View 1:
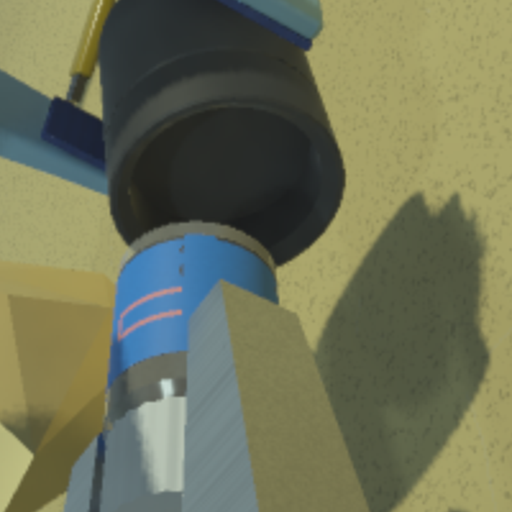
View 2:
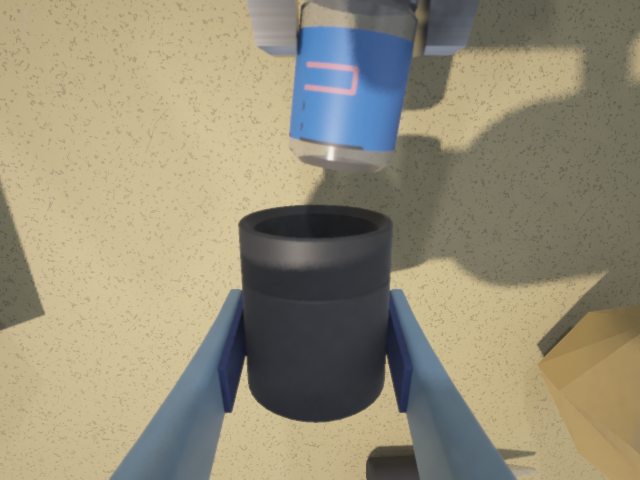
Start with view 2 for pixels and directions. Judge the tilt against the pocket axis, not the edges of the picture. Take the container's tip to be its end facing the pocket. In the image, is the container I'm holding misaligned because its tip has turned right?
No
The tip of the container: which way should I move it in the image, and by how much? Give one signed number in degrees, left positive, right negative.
-7°
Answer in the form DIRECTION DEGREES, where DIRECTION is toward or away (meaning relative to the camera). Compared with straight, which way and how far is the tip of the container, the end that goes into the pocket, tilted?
away 4
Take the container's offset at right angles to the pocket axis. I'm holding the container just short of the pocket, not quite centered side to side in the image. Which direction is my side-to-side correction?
Leftward.
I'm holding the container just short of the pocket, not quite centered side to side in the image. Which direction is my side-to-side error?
Rightward.
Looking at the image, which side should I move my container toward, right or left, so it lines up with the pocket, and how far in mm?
Left, 5 mm
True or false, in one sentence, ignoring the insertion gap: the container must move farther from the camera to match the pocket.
True, it must move farther from the camera.
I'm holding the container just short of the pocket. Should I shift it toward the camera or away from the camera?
I should shift it away from the camera.
